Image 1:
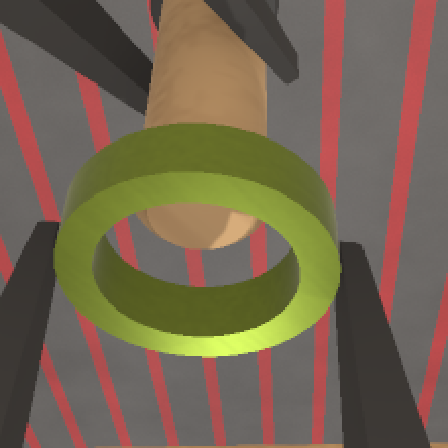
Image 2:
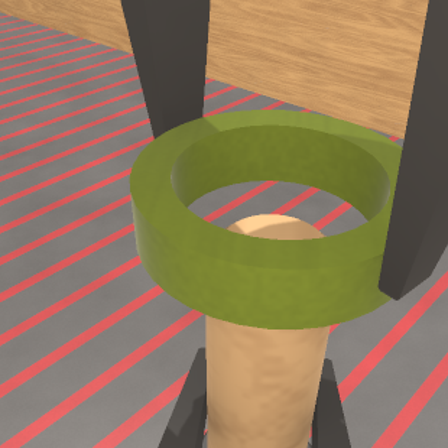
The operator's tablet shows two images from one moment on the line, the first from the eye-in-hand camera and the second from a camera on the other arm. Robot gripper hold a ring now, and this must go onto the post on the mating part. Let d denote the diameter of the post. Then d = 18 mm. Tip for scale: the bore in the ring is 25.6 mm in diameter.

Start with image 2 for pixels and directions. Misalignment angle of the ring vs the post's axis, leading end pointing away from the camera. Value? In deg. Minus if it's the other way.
0.0
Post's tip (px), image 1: [199, 214]
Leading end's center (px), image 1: [198, 225]
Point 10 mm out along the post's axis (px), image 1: [195, 273]
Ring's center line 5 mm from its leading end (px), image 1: [196, 254]
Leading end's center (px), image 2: [275, 233]
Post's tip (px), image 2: [274, 244]
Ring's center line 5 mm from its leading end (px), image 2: [277, 199]
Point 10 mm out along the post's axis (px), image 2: [279, 176]
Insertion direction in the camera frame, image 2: [-0.02, 0.73, 0.68]
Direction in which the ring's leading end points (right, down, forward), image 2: [-0.02, 0.73, 0.68]
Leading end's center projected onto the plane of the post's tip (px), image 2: [274, 244]
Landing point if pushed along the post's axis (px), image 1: [199, 214]
